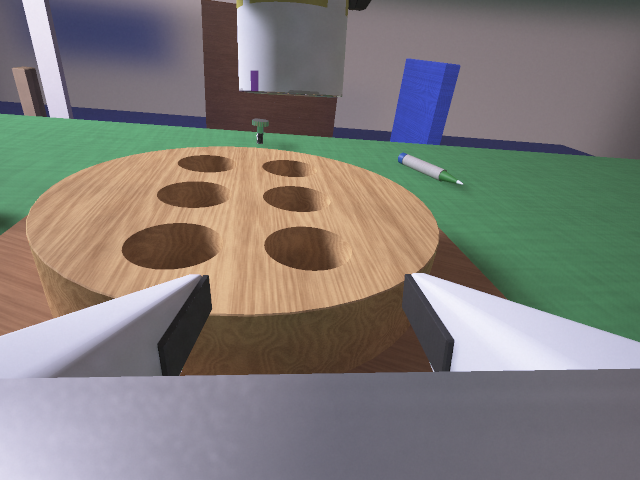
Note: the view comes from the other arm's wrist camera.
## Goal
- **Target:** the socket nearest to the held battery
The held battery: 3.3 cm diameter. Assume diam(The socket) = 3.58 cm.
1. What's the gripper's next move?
Tilt the held battery's upper end 3° to the right and 7° toward the viewer, pivoting on its bottom. Move the held battery 10.8 mm to the right and 2.5 mm away from the viewer. Then guide it straight in.
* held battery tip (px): (291, 94)
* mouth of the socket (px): (308, 246)
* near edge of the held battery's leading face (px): (288, 93)
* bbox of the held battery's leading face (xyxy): [239, 91, 341, 97]
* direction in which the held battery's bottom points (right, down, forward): [-0.05, 0.93, 0.36]
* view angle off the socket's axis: 61°
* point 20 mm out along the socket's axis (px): (313, 200)
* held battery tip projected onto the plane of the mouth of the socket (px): (281, 247)
